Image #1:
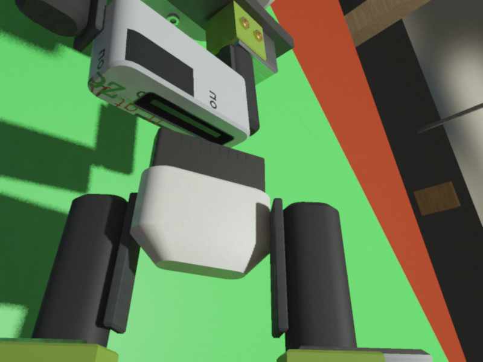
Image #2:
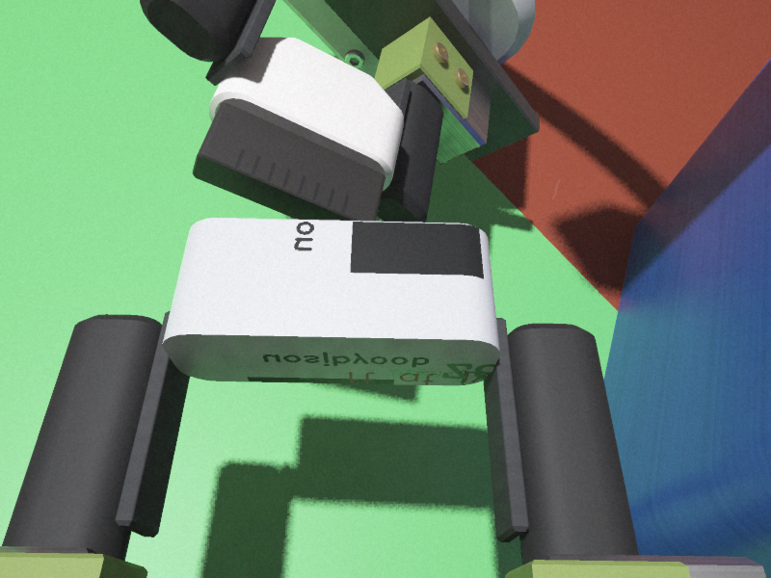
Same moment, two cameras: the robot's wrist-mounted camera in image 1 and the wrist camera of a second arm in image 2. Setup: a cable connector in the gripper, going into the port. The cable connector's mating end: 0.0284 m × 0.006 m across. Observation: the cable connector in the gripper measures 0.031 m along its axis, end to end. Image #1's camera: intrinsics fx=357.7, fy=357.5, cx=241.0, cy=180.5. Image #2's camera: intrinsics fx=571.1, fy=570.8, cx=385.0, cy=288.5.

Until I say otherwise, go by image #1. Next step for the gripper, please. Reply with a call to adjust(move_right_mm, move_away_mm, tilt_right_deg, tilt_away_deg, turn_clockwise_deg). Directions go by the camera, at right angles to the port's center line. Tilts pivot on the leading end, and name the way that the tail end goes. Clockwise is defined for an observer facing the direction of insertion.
adjust(-5.6, -2.1, 6, 7, 24)
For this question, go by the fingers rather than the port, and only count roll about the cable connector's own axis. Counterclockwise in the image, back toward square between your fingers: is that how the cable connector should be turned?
Yes
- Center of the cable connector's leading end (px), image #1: (211, 149)
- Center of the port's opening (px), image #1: (188, 122)
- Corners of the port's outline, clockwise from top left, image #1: (131, 104), (149, 91), (235, 138), (218, 146)
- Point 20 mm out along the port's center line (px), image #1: (189, 195)
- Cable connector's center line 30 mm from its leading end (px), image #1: (202, 264)
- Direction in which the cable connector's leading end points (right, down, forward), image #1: [0.02, -0.85, 0.52]
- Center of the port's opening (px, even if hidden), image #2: (318, 248)
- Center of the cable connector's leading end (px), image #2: (285, 203)
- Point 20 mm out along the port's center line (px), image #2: (327, 152)
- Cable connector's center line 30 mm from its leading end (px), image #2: (327, 75)
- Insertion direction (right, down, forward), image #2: [-0.01, 0.85, -0.52]
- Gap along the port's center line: 6.6 mm
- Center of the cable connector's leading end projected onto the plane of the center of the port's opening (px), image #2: (280, 238)
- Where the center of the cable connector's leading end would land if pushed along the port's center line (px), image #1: (210, 127)
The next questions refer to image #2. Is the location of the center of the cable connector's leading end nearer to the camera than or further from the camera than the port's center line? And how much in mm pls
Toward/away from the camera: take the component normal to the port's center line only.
Nearer, 1.6 mm
